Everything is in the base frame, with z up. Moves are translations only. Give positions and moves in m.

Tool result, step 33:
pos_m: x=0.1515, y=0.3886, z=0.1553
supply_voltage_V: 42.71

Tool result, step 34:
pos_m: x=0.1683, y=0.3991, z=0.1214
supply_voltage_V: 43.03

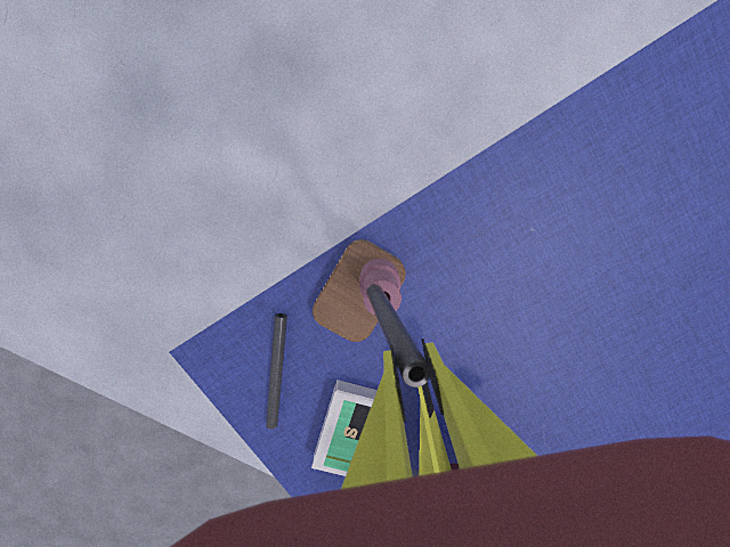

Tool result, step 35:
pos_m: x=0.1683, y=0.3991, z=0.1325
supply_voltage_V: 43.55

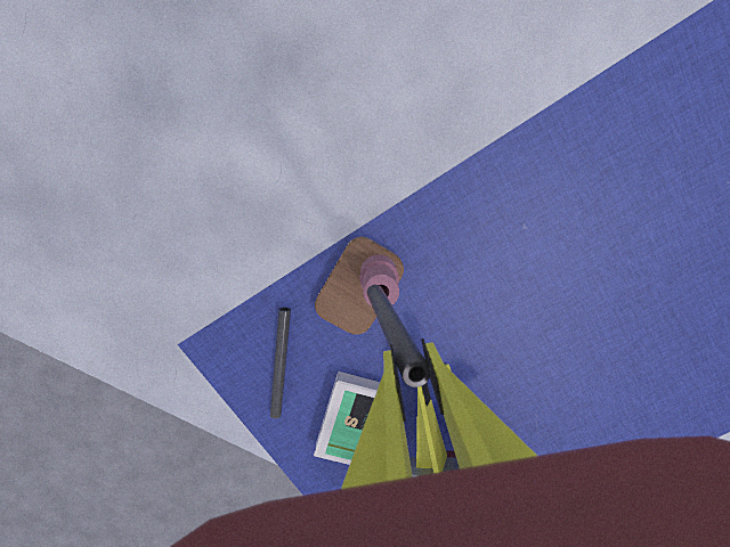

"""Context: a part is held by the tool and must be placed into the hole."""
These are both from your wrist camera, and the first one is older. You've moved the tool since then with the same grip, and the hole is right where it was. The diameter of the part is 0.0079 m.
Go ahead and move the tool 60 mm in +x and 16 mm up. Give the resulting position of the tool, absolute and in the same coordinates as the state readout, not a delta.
x=0.2283, y=0.3991, z=0.1485

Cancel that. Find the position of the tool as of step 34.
x=0.1683, y=0.3991, z=0.1214
